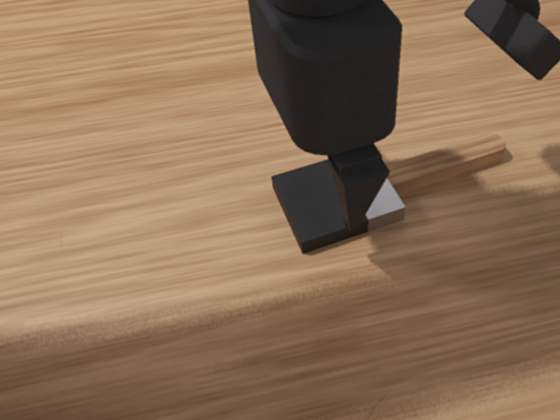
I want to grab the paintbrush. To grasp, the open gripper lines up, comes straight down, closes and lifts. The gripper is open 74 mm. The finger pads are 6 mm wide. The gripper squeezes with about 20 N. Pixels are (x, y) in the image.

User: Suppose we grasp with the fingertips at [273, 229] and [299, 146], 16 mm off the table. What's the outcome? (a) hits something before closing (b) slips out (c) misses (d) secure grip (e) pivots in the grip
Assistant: c
